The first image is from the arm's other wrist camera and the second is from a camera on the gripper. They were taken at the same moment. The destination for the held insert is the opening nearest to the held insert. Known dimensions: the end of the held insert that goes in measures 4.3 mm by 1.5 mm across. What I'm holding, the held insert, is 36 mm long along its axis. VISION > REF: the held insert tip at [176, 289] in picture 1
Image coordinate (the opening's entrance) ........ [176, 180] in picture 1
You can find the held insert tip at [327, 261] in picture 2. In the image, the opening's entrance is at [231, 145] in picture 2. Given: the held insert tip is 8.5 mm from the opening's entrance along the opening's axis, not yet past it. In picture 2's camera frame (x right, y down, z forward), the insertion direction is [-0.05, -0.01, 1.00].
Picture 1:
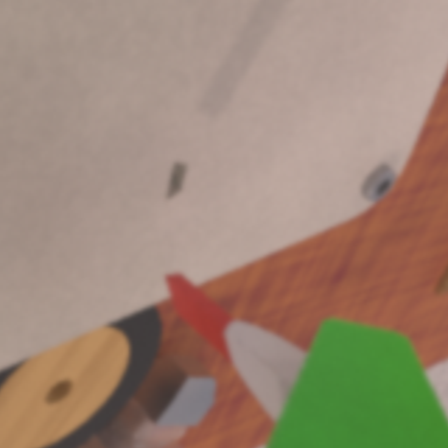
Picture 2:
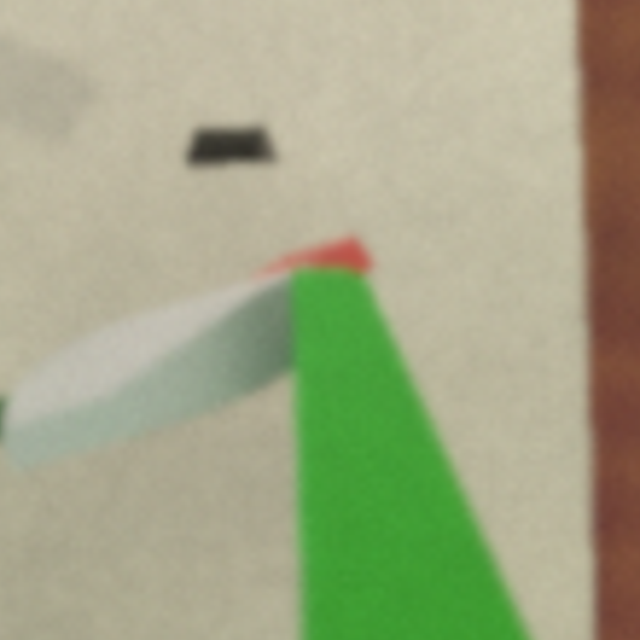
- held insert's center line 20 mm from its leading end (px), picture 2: [202, 341]
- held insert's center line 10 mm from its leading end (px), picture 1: [235, 341]
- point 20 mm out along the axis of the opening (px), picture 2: [247, 95]
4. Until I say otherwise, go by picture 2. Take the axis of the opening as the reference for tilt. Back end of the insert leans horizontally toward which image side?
Left
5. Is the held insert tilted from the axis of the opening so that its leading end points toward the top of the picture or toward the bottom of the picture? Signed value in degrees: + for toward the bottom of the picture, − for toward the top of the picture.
-12
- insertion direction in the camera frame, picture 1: [-0.69, -0.68, 0.25]
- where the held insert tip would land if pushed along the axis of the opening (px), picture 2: [314, 270]
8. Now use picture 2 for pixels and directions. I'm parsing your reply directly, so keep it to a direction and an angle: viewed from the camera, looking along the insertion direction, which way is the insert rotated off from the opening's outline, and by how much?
counterclockwise 16°
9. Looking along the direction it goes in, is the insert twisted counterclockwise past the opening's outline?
Yes.
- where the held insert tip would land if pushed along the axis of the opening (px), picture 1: [117, 230]
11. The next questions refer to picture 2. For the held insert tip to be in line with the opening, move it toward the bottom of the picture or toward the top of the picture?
up
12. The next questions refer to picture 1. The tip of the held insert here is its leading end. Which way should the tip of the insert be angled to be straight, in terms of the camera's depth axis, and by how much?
Toward the camera, 21°
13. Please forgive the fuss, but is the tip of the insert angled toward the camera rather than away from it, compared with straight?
No
